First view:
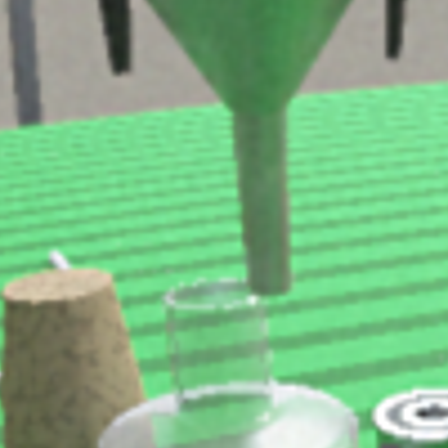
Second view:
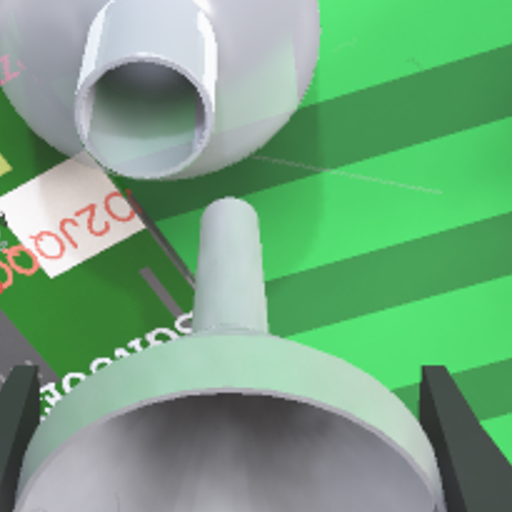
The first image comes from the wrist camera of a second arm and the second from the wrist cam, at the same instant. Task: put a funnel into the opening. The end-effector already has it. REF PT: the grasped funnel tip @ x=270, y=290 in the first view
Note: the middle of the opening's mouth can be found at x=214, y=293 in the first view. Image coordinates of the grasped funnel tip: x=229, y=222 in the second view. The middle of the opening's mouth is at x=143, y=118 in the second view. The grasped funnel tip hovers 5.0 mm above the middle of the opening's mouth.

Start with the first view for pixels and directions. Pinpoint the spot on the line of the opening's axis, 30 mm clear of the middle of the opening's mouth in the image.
x=204, y=163
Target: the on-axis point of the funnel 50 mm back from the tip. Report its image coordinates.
x=256, y=56
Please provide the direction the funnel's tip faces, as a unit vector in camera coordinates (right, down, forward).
[0.01, 0.94, 0.35]
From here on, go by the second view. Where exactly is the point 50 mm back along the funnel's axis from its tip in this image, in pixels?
x=229, y=404
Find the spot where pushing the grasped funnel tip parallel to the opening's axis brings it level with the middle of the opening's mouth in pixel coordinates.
x=229, y=207
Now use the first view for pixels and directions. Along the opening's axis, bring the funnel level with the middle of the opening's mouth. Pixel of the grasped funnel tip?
x=271, y=313
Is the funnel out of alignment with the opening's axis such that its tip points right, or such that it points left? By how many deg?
0 degrees
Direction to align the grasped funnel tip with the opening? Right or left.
left
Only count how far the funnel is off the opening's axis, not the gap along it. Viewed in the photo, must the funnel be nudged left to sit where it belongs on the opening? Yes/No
Yes
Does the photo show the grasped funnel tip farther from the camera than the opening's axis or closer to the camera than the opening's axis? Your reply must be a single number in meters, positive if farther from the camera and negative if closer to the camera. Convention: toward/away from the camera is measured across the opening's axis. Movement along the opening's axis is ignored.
-0.019
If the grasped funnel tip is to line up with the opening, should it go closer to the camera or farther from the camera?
farther
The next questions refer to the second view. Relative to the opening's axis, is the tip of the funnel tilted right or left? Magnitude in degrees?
0 degrees
